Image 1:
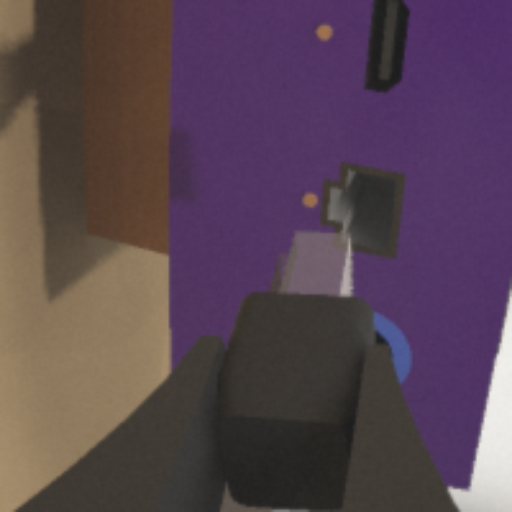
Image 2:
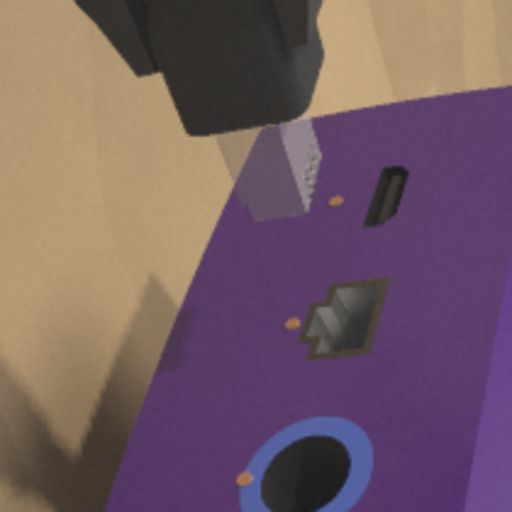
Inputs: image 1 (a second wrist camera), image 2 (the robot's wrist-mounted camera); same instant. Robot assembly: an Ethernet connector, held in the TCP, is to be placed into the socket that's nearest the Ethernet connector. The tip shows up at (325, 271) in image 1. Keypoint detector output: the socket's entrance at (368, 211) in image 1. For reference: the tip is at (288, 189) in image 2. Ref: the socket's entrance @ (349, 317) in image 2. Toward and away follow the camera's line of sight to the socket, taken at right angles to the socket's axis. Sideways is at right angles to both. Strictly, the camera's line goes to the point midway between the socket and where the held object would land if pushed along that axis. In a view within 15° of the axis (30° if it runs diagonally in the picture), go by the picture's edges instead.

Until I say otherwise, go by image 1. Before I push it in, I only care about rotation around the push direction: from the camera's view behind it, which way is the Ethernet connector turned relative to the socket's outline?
Counterclockwise
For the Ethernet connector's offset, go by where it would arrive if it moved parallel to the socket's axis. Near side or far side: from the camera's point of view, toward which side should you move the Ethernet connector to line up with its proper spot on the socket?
Far side
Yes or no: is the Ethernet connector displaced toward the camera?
Yes
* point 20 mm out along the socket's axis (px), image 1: (333, 290)
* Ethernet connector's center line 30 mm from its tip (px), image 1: (291, 437)
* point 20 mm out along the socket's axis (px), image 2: (292, 212)
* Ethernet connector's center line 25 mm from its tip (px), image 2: (233, 23)
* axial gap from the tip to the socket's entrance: 21.1 mm
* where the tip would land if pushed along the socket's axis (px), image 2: (348, 300)
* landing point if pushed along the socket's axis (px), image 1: (363, 189)
